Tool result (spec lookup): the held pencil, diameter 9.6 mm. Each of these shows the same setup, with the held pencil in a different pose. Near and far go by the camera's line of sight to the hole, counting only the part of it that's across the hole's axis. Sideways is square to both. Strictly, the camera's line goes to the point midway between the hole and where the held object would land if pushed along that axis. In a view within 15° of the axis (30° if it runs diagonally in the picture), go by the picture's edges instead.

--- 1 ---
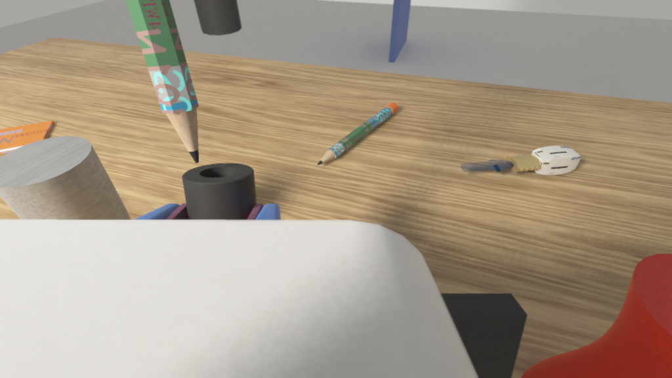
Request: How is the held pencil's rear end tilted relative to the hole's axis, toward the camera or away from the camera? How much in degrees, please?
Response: Toward, 3°
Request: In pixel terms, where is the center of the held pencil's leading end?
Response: (197, 162)
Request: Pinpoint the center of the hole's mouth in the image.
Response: (218, 171)

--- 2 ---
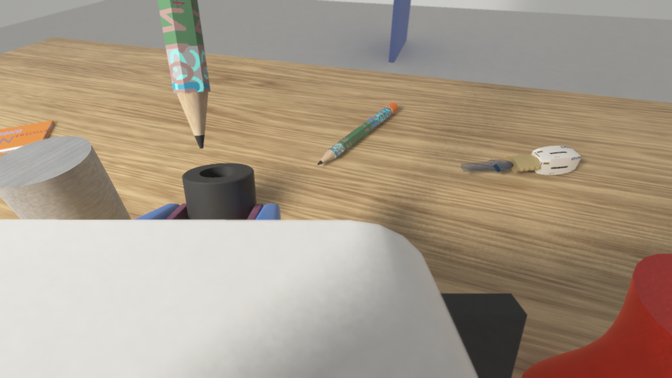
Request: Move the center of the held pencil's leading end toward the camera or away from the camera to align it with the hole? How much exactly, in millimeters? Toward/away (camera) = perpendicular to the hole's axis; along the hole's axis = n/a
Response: Away, 1.4 mm
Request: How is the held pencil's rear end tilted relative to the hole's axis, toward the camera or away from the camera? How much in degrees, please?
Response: Away, 4°
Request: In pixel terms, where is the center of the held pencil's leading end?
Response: (201, 148)
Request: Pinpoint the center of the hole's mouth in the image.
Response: (218, 171)

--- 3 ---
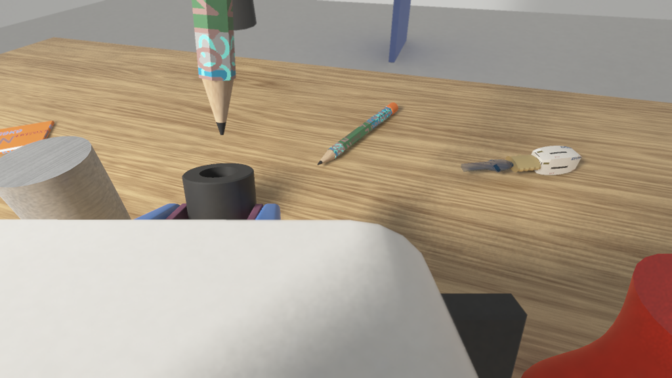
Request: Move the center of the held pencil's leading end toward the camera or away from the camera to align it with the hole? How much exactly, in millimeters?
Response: Away, 3.0 mm
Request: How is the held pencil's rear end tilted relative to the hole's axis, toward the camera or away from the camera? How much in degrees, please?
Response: Toward, 7°
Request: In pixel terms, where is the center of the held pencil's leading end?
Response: (222, 134)
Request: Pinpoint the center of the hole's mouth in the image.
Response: (218, 171)

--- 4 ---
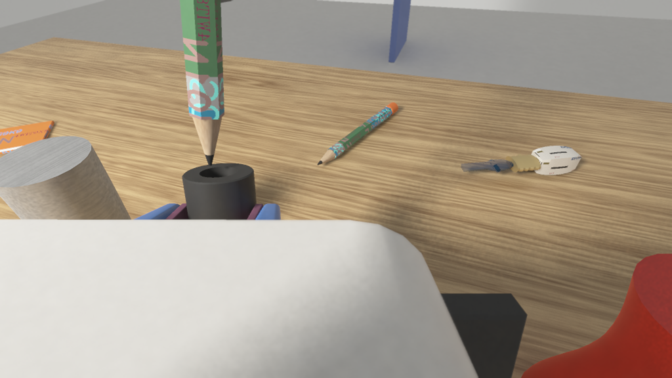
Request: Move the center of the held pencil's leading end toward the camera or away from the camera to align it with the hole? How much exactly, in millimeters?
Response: Toward, 2.2 mm
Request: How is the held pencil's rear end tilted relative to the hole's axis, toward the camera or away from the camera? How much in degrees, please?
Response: Toward, 9°
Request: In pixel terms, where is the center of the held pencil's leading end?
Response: (210, 165)
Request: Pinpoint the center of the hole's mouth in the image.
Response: (218, 171)

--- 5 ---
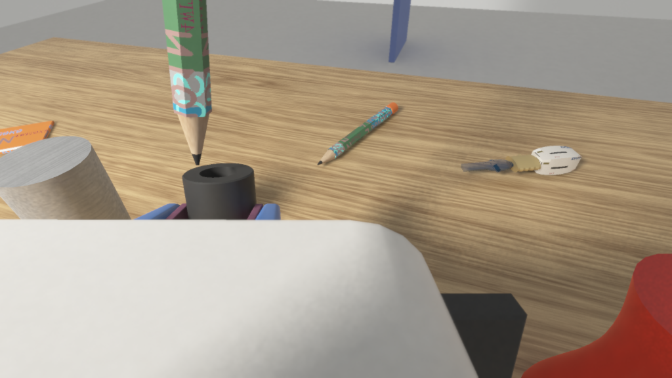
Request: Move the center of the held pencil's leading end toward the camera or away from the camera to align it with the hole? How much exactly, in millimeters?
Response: Away, 1.9 mm
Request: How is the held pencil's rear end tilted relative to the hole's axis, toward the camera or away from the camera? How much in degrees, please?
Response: Toward, 10°
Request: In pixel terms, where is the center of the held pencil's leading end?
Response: (197, 164)
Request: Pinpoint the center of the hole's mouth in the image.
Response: (218, 171)
